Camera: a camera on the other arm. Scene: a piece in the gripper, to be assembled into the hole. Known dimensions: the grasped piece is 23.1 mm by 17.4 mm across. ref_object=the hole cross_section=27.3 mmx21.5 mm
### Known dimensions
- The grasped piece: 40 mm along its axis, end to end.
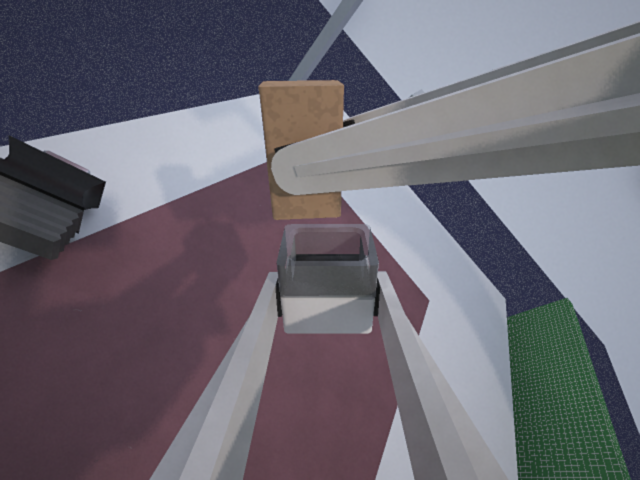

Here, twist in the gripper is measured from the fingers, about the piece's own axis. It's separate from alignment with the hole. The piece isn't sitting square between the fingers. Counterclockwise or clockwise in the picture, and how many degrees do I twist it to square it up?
Clockwise, 27°
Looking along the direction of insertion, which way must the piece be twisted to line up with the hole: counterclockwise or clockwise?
clockwise
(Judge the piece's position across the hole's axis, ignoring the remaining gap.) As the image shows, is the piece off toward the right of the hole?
No
